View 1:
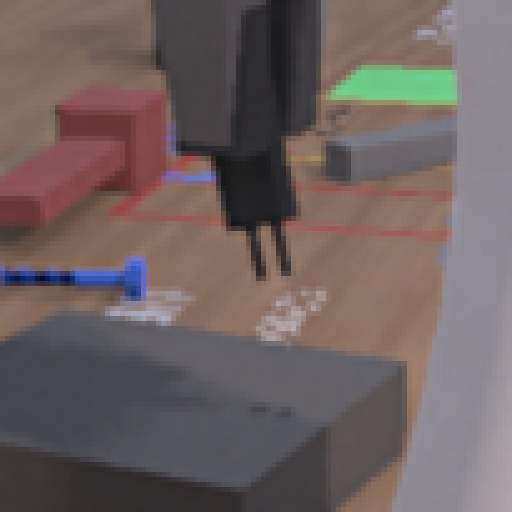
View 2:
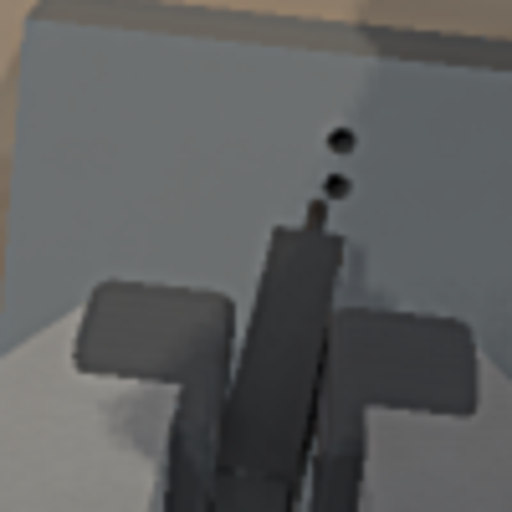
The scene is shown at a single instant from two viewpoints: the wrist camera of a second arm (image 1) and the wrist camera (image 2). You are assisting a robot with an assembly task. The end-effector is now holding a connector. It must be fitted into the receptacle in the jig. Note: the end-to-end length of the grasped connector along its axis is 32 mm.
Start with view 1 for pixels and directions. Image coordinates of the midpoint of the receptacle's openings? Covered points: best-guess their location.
[272, 409]
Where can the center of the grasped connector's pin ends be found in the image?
[274, 277]
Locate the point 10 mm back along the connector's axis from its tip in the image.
[257, 195]
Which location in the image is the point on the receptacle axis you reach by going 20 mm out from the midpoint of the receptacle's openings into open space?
[272, 252]
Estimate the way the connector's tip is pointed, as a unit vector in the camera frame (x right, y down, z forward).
[0.20, 0.96, 0.21]
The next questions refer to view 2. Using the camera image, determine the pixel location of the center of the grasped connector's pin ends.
[316, 229]
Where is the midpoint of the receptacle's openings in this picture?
[339, 165]
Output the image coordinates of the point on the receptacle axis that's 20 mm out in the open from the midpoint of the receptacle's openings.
[336, 241]
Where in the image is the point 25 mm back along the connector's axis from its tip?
[264, 456]
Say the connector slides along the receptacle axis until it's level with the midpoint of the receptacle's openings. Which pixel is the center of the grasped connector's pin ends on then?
[320, 167]
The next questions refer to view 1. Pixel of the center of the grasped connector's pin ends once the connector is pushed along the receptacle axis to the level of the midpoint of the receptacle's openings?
[274, 405]
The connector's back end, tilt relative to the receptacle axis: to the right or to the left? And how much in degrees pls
Left, 12°
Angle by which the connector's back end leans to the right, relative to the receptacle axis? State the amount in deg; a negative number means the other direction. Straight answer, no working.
-12
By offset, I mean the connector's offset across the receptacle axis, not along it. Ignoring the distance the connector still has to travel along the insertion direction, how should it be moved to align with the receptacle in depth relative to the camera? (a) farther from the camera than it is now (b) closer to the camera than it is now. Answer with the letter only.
b
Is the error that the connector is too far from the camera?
Yes
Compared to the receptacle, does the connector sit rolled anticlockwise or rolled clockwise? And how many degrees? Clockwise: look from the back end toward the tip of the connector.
0°
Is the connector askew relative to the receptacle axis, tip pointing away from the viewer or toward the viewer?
Toward
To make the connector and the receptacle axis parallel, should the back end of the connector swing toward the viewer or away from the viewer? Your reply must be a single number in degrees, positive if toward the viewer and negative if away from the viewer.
11
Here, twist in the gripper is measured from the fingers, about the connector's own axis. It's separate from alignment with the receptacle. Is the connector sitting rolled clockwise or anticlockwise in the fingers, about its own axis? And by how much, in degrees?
Anticlockwise, 1°
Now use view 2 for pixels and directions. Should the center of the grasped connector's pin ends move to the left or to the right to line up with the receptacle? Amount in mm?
Right, 1 mm
